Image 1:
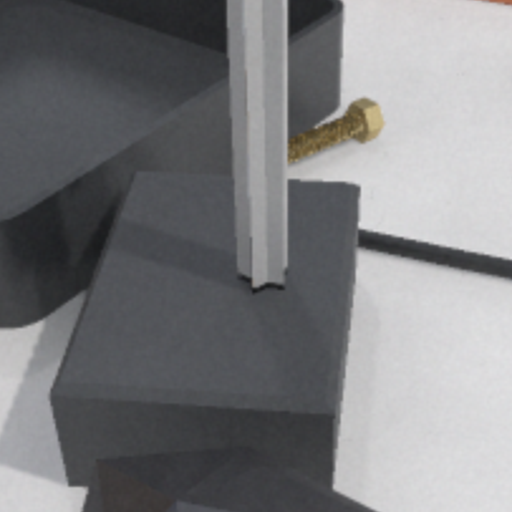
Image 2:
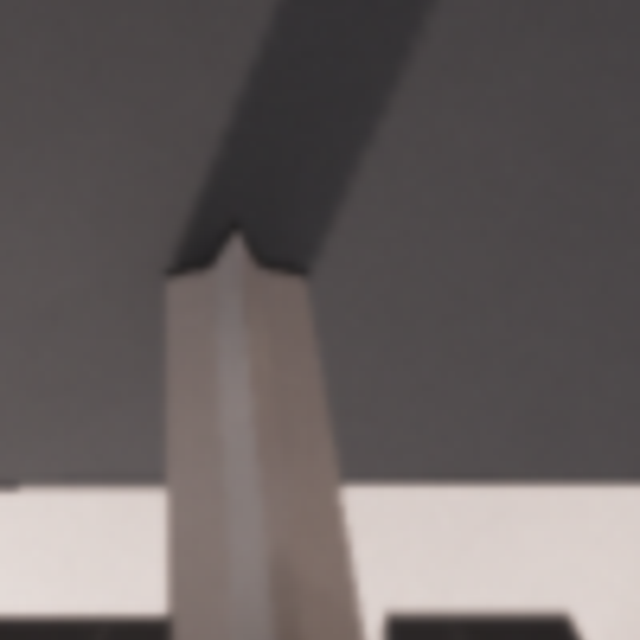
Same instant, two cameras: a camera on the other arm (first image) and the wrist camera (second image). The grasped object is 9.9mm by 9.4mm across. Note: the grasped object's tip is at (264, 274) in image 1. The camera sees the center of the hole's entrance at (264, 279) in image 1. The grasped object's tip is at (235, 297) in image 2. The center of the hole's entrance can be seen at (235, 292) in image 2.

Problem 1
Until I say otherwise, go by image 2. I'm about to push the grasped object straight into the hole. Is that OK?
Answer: Yes. It's lined up and straight, so push it straight in.
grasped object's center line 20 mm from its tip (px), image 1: (262, 179)
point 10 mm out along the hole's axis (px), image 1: (263, 233)
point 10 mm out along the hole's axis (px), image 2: (239, 340)
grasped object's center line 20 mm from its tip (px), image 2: (244, 399)
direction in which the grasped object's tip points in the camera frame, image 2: [0.00, -0.52, 0.85]
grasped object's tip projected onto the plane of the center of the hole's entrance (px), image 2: (235, 292)
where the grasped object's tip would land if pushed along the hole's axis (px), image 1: (264, 279)
